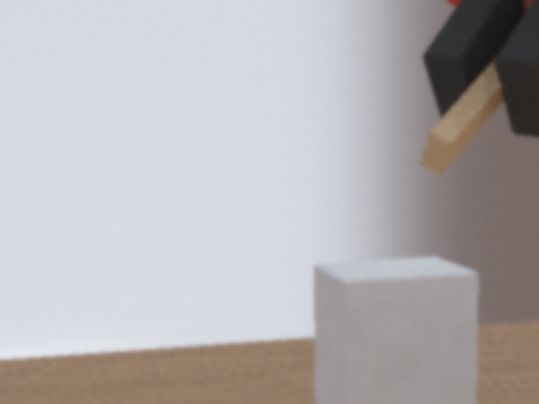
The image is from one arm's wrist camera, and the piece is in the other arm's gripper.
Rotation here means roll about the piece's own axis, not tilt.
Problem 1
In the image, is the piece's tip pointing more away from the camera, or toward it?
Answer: Toward

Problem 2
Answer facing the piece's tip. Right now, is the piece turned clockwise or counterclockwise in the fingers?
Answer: Clockwise
